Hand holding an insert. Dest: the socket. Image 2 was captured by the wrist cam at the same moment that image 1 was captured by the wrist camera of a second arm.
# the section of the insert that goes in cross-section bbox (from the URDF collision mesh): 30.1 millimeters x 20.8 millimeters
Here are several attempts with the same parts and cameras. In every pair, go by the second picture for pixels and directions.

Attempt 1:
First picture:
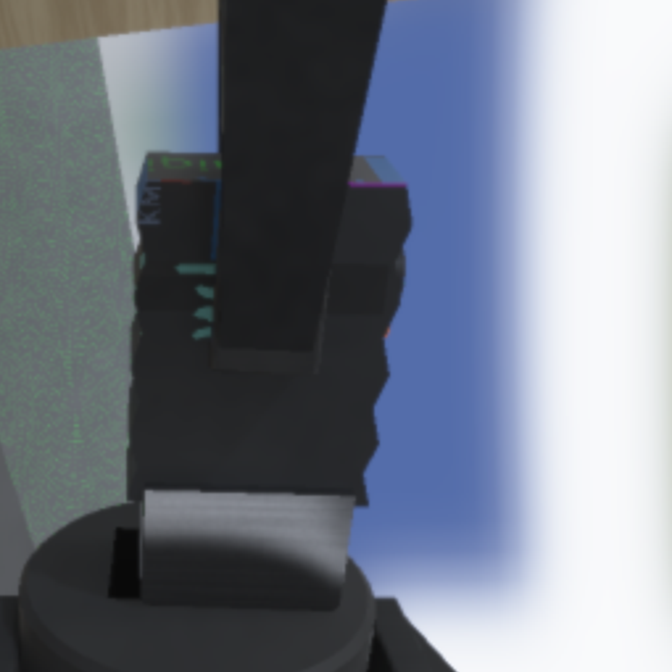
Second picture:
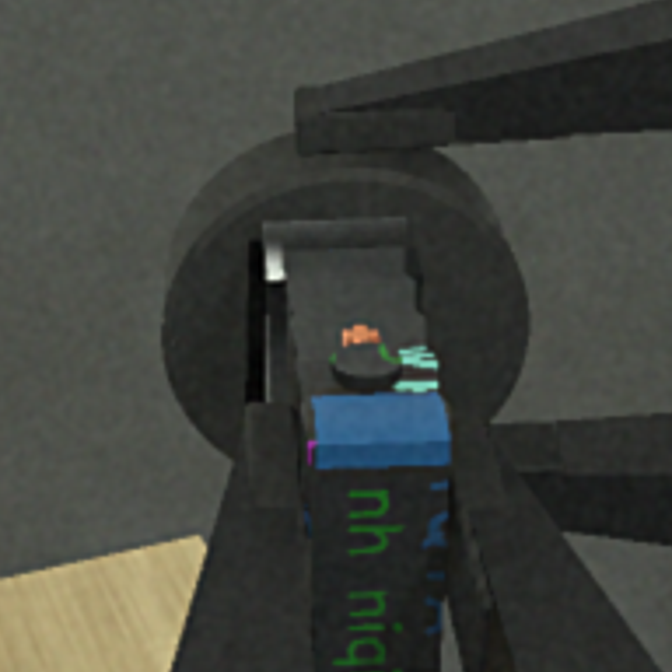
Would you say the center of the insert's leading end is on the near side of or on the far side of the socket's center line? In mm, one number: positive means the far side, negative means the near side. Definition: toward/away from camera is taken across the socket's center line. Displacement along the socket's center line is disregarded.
-4
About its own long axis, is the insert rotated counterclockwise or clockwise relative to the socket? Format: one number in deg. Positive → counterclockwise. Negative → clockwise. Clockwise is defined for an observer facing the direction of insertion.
3
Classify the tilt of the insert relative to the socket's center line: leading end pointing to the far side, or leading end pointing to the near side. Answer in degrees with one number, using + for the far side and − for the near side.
0
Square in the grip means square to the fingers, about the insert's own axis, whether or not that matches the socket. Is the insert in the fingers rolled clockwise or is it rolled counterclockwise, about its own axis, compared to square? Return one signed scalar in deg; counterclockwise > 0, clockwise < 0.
3
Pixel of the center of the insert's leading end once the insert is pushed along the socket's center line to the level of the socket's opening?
(333, 306)
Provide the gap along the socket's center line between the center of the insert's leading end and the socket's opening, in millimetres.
0 mm

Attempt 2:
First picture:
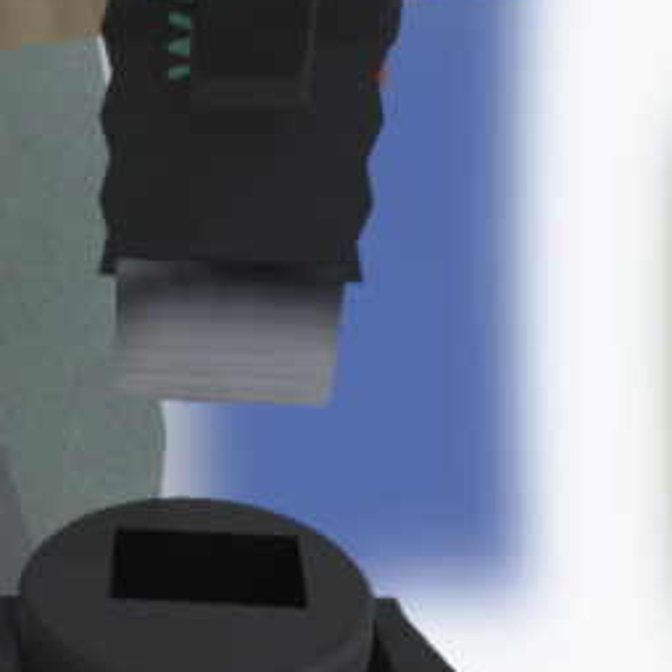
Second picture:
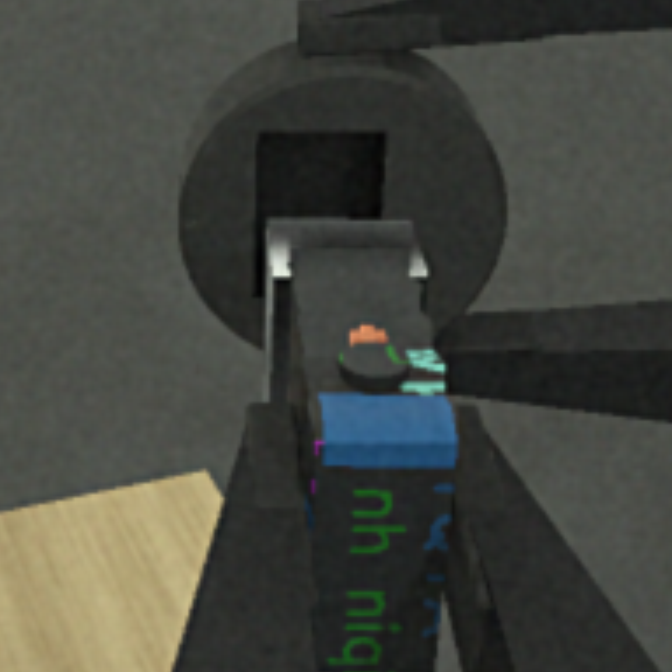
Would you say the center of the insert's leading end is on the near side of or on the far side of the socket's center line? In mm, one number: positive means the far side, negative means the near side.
0
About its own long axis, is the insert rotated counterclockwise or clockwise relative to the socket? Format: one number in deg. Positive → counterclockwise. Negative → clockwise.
0
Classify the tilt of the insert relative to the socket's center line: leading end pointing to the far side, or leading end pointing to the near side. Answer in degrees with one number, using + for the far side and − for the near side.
0
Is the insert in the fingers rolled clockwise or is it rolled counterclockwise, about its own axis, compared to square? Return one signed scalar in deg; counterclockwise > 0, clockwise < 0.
0
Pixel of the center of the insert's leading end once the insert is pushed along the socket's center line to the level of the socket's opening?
(318, 216)
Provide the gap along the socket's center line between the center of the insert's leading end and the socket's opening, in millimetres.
34 mm
